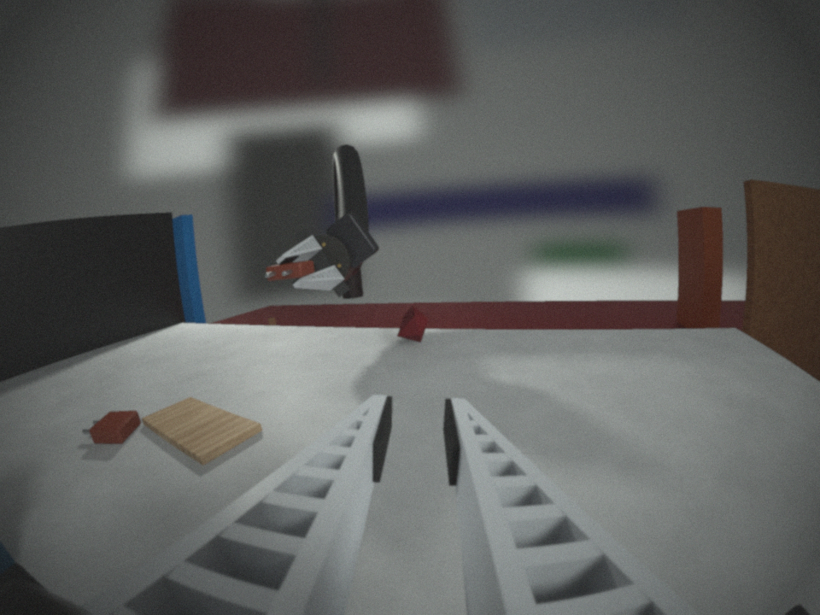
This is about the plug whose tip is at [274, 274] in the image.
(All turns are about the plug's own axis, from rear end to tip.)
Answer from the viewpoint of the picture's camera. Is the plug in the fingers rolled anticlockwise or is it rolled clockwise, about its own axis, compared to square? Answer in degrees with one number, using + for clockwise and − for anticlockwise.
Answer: 31
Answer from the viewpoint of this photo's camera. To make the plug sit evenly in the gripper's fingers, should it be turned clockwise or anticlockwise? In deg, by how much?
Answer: anticlockwise, 31°
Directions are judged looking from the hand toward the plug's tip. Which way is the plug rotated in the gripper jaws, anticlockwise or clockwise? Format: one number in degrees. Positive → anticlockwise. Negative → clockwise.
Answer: 31
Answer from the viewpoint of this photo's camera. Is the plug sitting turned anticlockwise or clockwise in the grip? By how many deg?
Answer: clockwise, 31°
